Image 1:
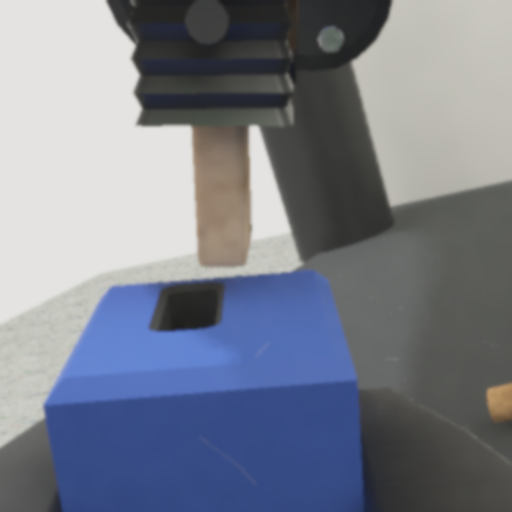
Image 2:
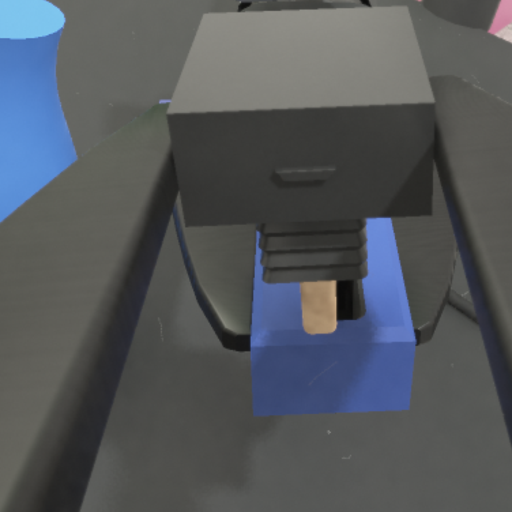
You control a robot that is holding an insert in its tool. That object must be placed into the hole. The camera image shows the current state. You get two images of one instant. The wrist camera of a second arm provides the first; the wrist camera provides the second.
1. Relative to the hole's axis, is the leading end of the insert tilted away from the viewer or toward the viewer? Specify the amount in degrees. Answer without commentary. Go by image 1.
0°

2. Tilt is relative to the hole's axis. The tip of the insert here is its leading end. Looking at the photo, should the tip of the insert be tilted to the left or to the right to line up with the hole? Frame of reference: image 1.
To the right.

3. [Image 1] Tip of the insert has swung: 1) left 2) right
1

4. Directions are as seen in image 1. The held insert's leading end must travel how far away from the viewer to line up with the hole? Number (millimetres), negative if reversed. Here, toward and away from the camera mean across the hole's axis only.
-8.4

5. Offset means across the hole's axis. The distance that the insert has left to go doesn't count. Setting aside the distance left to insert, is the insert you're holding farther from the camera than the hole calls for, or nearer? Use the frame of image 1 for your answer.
Farther
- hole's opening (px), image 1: [189, 304]
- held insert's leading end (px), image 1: [226, 250]
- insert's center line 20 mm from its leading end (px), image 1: [220, 67]
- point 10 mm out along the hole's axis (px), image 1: [178, 213]
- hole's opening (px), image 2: [341, 282]
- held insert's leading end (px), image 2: [320, 298]
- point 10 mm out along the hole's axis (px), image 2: [343, 239]
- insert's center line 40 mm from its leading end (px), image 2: [306, 90]
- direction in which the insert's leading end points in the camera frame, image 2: [0.02, 0.86, 0.50]
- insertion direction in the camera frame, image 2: [-0.04, 0.87, 0.49]
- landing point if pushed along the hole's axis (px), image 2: [320, 315]
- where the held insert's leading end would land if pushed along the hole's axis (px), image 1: [229, 283]

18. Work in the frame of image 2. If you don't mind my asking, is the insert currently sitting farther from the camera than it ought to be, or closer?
closer
